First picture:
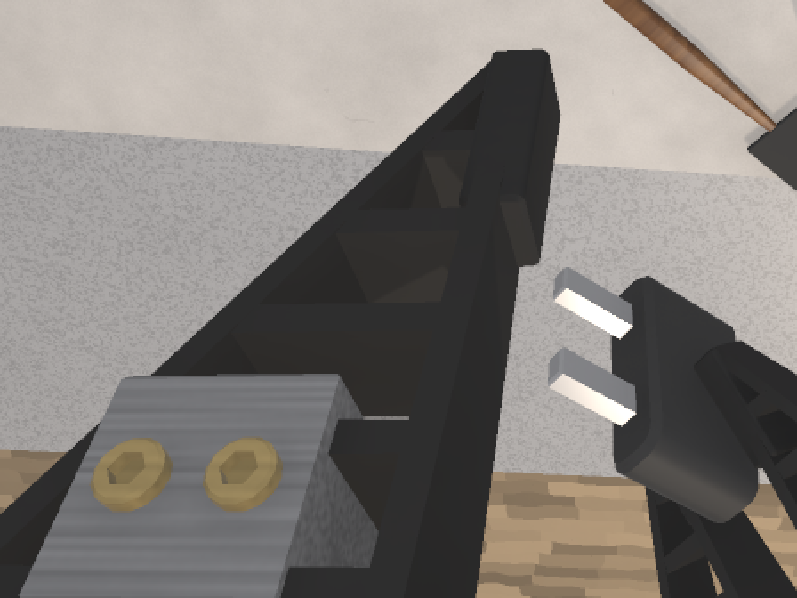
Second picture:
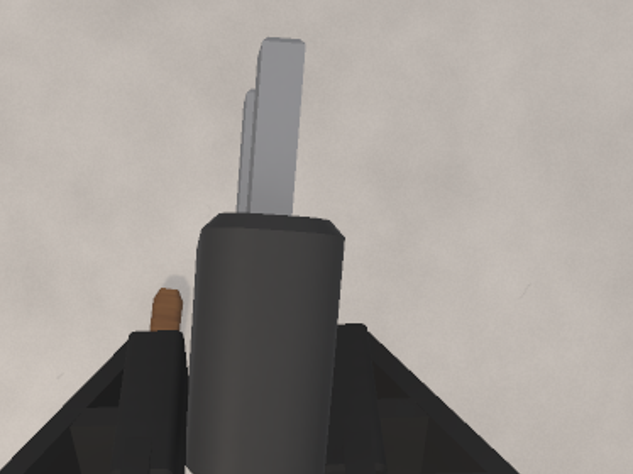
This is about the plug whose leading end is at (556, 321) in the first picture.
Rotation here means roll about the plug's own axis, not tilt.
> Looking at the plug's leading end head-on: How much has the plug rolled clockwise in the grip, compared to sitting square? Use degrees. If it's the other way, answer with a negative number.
-5

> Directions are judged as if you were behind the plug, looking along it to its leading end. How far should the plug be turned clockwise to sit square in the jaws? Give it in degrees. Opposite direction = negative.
-5
